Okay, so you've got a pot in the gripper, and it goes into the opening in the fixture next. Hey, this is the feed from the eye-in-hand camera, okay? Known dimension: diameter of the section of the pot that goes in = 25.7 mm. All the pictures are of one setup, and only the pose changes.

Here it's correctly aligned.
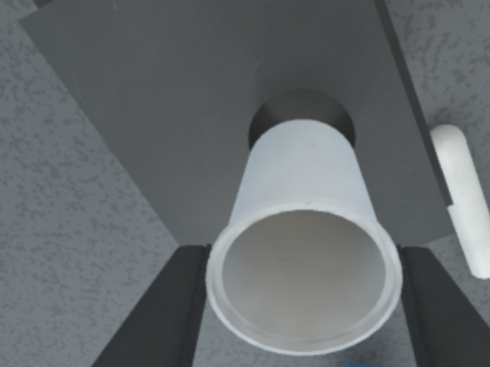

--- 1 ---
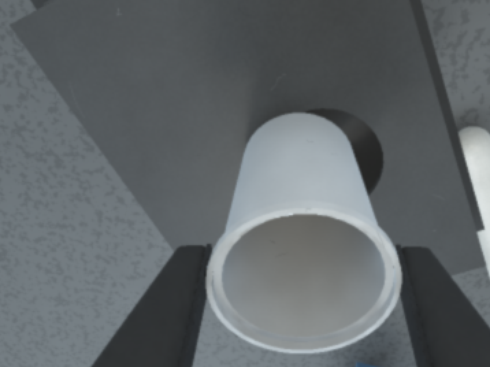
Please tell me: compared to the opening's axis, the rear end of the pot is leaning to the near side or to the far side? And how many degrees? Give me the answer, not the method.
0 degrees
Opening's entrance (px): [323, 165]
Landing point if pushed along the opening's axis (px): [298, 163]

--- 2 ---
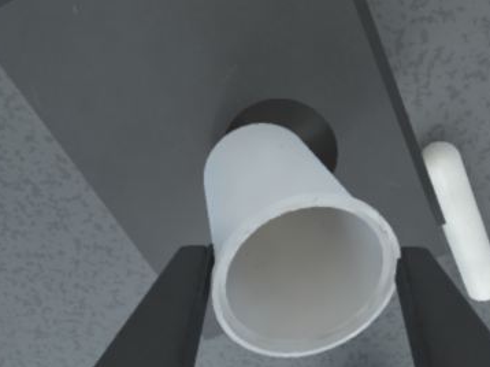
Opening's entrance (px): [280, 155]
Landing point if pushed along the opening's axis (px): [260, 164]

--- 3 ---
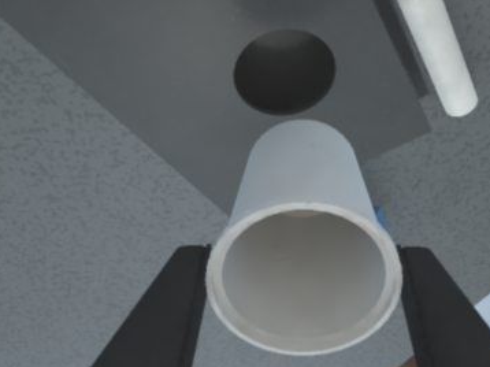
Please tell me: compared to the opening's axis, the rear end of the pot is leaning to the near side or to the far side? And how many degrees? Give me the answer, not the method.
Near side, 21 degrees
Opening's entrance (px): [285, 75]
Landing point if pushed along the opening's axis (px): [285, 75]
